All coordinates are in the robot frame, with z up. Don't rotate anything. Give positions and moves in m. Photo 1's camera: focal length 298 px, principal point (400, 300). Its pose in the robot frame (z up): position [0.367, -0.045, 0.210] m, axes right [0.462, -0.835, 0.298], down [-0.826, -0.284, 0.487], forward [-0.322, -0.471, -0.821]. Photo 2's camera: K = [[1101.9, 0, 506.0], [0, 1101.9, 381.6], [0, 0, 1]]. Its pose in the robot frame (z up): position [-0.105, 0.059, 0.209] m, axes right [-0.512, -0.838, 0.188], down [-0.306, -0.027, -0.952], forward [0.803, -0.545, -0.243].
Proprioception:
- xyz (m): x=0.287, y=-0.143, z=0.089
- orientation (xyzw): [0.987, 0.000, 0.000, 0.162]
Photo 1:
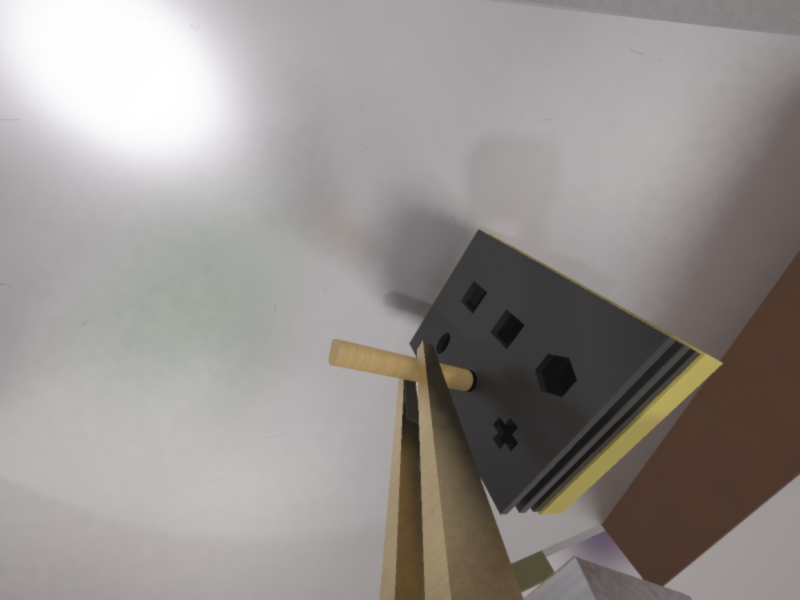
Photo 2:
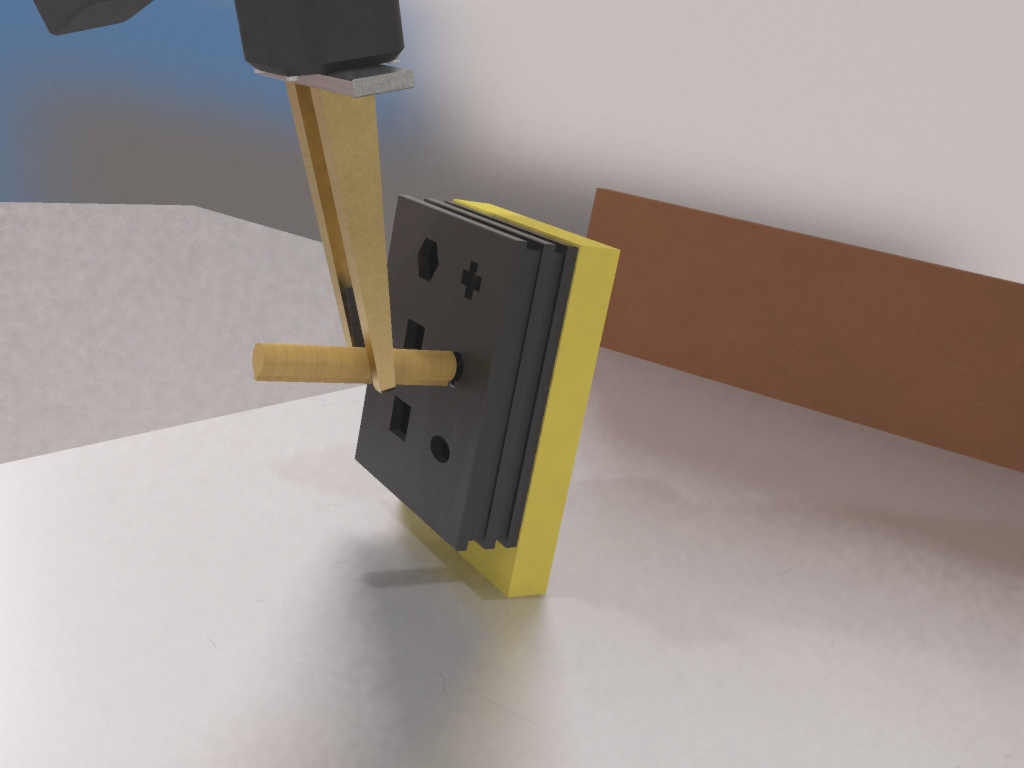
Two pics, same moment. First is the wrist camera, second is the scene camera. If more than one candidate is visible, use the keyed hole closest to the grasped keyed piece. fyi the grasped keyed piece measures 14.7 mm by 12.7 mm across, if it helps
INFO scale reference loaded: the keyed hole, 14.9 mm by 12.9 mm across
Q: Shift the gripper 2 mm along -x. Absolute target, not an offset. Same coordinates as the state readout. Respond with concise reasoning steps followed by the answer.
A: Now at x=0.287, y=-0.143, z=0.089
Move by x=-0.002, y=0.000, z=0.000
x: 0.287 - 0.002 = 0.285
y: -0.143 + 0.000 = -0.143
z: 0.089 + 0.000 = 0.089
=> x=0.285, y=-0.143, z=0.089

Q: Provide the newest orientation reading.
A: [0.987, 0.000, 0.000, 0.162]

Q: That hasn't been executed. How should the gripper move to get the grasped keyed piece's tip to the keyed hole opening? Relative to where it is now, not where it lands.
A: x=0.000, y=-0.003, z=0.000
